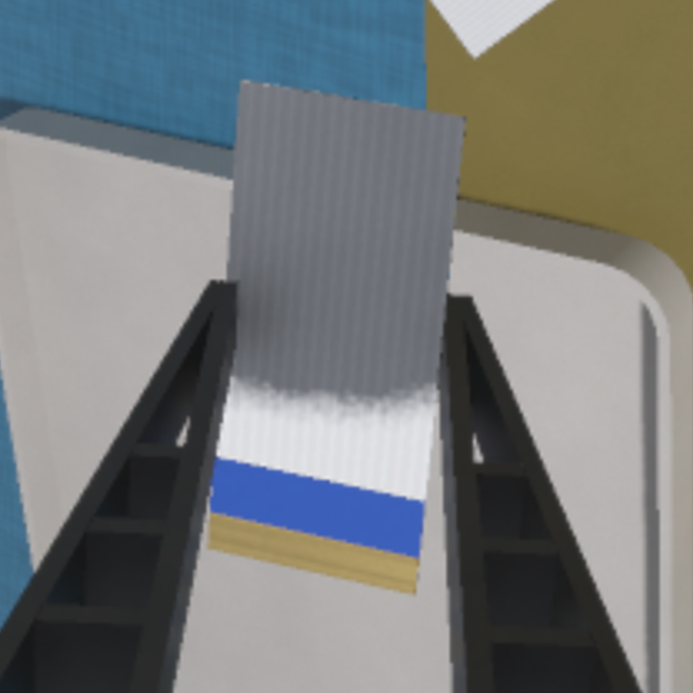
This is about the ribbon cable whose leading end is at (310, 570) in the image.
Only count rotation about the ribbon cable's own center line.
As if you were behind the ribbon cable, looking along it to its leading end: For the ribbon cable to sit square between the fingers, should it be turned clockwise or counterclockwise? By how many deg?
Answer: 15 deg counterclockwise
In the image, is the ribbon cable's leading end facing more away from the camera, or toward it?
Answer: Away
